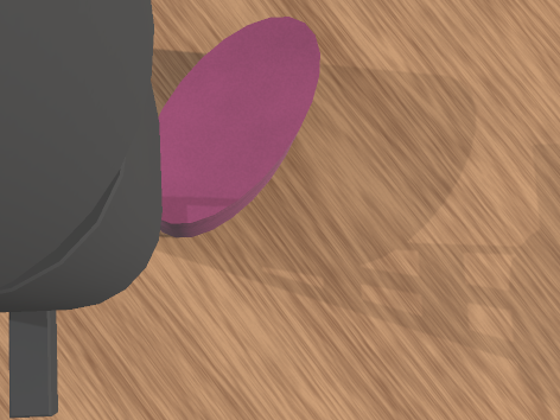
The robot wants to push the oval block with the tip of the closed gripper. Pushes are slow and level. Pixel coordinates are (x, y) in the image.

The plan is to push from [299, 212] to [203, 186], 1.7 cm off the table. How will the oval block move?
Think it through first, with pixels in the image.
In the image, it goes mostly left.
The center of mass is at [228, 134].
The push's line passes below the center of mass.
Pushing left, below the center of mass, turns it clockwise.
Answer: It slides, and turns clockwise by about 30° (seen from above).
